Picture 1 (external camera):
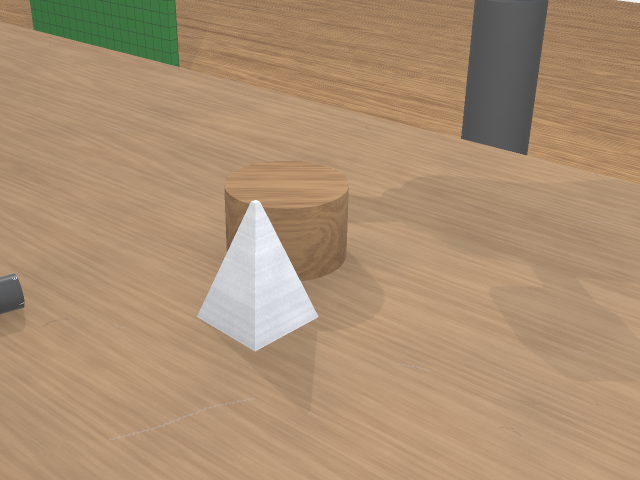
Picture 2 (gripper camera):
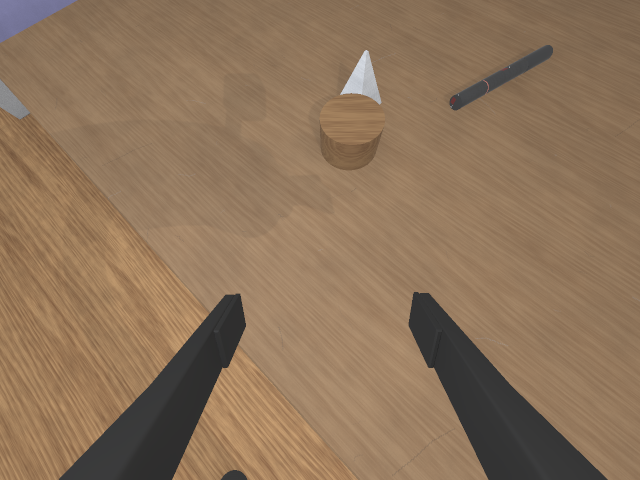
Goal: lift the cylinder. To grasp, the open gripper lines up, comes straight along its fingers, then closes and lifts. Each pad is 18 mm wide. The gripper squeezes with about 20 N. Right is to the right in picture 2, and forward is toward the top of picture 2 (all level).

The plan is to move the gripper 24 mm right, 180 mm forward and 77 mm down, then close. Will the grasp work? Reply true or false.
true

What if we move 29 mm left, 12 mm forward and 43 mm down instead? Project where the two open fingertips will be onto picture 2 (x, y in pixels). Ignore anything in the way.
(223, 291) and (337, 290)

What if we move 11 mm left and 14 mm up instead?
(202, 309) and (392, 308)

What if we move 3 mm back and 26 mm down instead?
(259, 315) and (394, 314)
